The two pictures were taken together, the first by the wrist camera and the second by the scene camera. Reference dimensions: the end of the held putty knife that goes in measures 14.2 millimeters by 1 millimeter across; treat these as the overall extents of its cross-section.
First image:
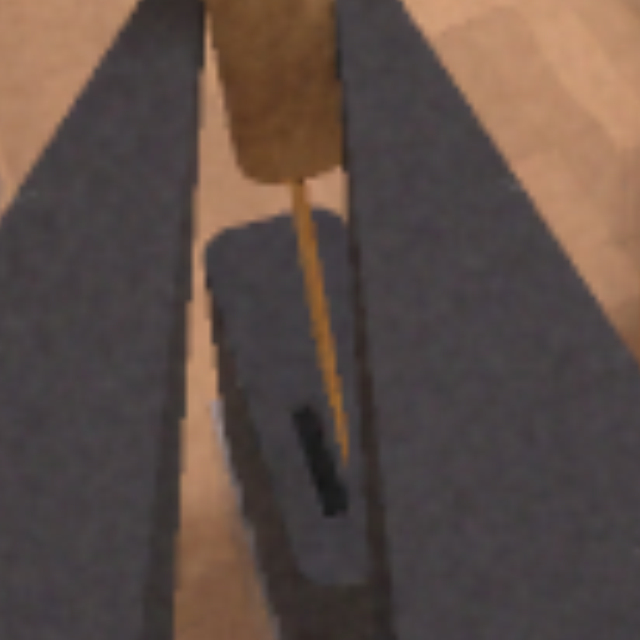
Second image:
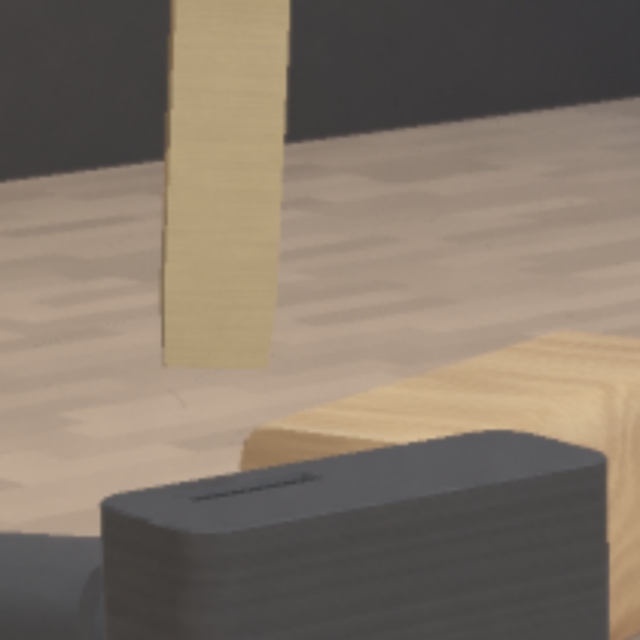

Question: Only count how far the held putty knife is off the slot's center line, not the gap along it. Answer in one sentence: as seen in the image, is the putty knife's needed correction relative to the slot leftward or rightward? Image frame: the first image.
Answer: Its needed correction is leftward.
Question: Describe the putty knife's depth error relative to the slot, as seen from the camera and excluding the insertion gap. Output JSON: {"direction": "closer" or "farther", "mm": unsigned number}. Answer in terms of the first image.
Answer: {"direction": "closer", "mm": 4.5}
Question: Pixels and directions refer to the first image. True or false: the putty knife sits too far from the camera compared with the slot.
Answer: False
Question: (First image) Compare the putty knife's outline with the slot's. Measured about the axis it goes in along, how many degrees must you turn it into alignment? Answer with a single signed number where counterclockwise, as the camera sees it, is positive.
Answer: +5 degrees
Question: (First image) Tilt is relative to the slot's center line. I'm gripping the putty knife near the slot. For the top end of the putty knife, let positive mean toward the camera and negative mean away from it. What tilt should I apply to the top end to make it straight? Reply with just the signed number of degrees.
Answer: 6
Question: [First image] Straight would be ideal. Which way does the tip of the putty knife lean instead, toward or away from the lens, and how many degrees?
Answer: Toward the lens, 6°
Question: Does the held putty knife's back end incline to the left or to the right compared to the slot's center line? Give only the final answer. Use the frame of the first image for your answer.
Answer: left
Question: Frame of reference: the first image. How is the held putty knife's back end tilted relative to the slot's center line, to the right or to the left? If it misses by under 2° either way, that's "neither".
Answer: left
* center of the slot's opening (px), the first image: [319, 457]
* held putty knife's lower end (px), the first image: [337, 423]
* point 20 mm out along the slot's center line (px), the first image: [313, 367]
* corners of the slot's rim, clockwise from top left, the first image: [290, 409], [313, 402], [349, 508], [325, 516]
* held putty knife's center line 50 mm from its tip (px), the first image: [287, 126]
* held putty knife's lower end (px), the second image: [215, 367]
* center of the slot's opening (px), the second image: [249, 486]
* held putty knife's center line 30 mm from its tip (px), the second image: [227, 93]
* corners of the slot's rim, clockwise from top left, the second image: [181, 494], [301, 473], [317, 478], [197, 499]
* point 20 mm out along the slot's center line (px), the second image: [244, 310]
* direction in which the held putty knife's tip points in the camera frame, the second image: [-0.06, 0.98, 0.20]
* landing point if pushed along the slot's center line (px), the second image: [220, 495]
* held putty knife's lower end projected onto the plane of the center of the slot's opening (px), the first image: [340, 487]
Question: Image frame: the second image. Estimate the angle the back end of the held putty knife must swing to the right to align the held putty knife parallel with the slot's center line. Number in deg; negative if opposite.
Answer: -4
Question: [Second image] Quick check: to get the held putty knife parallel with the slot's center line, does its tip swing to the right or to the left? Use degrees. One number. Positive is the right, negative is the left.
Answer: 4
